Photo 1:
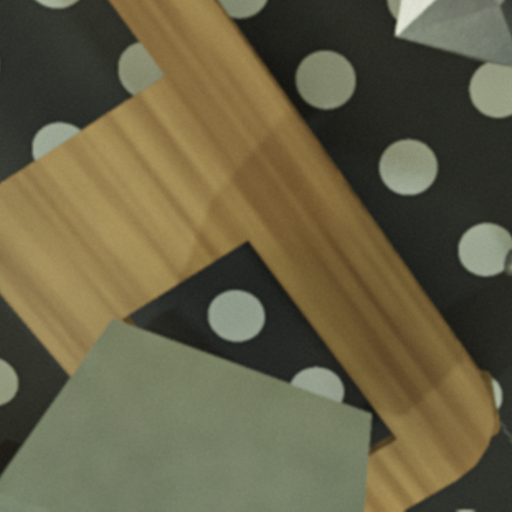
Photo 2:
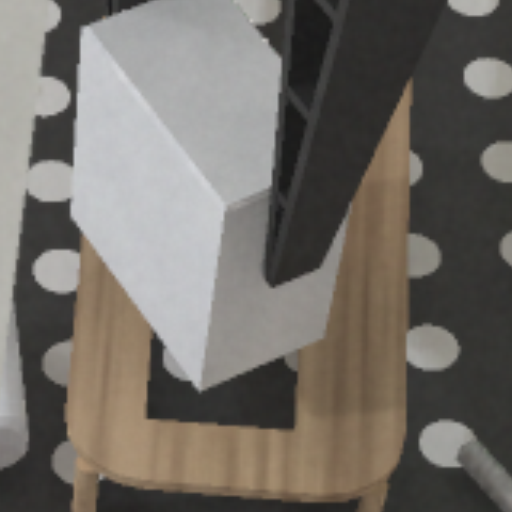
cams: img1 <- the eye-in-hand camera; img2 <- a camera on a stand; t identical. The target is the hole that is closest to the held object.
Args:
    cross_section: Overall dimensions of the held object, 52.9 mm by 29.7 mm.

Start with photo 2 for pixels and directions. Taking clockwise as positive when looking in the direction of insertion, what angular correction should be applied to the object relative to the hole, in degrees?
34°
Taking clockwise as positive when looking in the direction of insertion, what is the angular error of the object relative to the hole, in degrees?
-34°
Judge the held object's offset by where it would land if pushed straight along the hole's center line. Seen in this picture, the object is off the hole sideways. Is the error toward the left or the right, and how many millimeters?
Toward the left, 8 mm
